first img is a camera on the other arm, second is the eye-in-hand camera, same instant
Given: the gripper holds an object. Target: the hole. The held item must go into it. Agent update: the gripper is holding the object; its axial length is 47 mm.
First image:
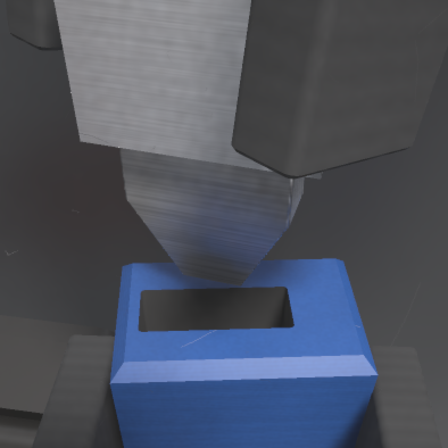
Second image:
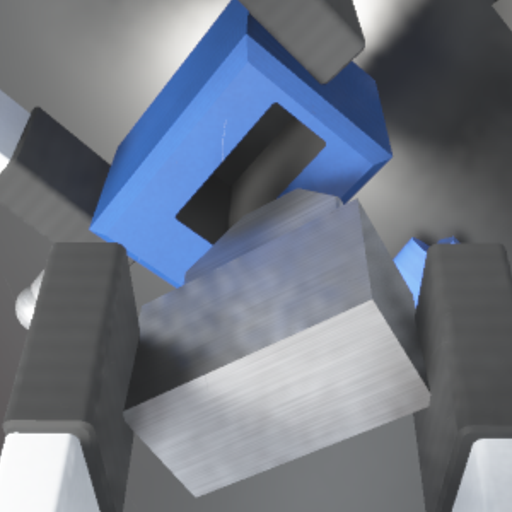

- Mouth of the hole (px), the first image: [215, 308]
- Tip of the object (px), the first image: [215, 273]
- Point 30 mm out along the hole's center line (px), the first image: [214, 130]
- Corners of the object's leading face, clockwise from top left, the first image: [190, 260], [247, 271], [240, 286], [182, 274]
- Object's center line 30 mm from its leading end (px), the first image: [214, 88]
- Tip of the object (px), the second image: [276, 213]
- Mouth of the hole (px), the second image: [248, 181]
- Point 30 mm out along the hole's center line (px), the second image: [241, 287]
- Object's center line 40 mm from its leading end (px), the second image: [275, 372]
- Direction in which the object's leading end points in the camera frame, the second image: [0.04, -0.63, 0.78]
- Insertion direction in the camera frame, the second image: [0.04, -0.63, 0.78]
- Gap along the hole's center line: 2.8 mm
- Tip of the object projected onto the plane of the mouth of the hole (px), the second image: [276, 204]
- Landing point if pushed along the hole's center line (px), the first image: [215, 285]
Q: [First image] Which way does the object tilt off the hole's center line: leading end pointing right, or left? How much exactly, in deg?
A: 0.0°
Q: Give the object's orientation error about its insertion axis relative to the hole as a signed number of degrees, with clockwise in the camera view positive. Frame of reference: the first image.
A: 19.7°
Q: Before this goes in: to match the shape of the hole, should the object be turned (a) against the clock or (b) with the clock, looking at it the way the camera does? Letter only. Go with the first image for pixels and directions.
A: a
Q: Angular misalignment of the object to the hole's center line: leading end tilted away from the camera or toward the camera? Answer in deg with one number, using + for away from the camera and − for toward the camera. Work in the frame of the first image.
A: 0.0
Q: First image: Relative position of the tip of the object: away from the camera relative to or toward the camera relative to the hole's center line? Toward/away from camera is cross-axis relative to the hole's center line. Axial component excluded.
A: Away
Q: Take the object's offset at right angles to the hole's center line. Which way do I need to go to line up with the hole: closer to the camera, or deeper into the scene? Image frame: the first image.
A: Closer to the camera.
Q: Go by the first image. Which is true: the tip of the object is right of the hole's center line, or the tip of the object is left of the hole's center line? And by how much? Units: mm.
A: 0.0 mm
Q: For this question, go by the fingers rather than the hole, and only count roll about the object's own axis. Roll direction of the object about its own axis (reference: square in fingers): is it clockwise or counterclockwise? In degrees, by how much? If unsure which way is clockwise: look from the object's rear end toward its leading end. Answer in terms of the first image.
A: Counterclockwise, 30.2°
